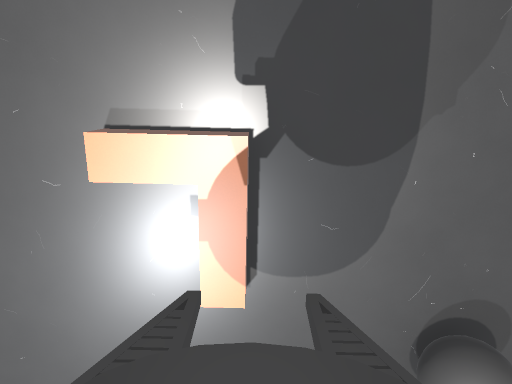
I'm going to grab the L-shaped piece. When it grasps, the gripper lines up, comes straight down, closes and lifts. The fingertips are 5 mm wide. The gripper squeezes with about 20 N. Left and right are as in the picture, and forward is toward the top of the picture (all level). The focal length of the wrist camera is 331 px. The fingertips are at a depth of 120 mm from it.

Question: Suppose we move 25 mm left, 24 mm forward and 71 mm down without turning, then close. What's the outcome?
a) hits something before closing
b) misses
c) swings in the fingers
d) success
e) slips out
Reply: a

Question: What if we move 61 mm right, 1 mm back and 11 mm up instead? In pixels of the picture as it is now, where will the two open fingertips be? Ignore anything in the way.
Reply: [381, 319] and [496, 322]

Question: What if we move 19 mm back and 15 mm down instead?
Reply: [209, 316] and [299, 319]

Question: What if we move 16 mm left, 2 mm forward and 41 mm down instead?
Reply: [182, 244] and [261, 246]

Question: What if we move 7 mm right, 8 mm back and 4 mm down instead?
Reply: [221, 309] and [321, 312]

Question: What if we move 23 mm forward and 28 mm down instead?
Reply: [209, 212] and [298, 214]

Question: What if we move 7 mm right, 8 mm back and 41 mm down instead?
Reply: [229, 262] and [307, 264]

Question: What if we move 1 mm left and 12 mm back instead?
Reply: [199, 325] and [301, 328]
